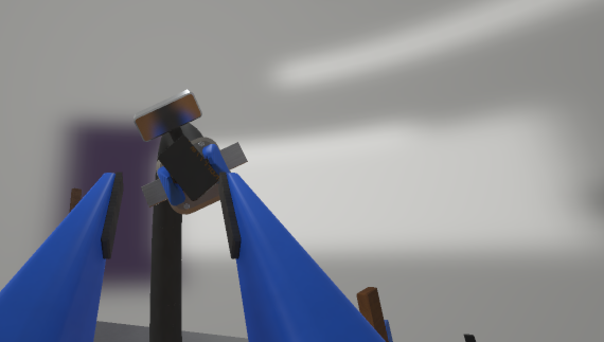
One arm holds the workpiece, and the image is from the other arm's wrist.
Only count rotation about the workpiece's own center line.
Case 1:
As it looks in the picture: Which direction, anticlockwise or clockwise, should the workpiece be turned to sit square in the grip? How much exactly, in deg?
15 deg clockwise
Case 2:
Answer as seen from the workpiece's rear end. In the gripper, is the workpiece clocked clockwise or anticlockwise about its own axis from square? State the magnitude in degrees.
15 deg clockwise
